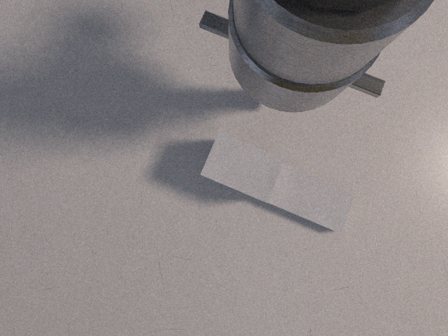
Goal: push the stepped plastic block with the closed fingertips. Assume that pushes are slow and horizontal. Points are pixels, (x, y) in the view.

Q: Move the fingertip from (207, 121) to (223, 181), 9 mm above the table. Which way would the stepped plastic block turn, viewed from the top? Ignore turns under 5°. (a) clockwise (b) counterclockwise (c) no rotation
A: b
